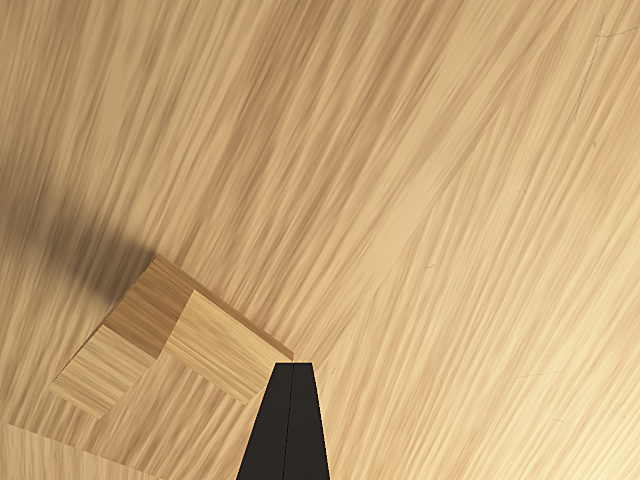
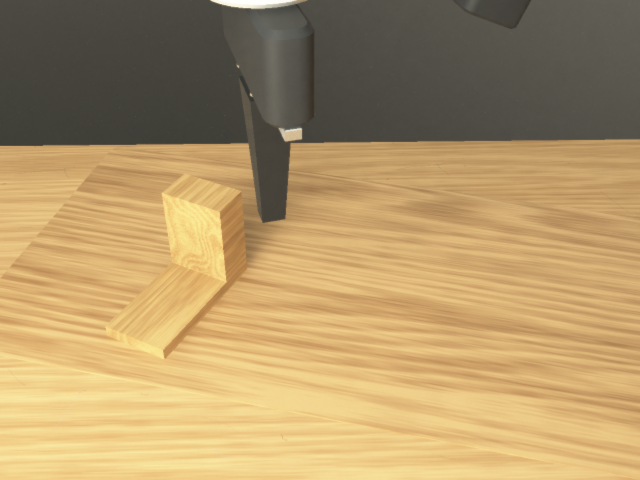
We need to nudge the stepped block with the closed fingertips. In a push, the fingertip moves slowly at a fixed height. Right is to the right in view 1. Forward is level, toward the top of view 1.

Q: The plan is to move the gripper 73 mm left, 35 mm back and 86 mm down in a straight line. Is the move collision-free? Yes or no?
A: No
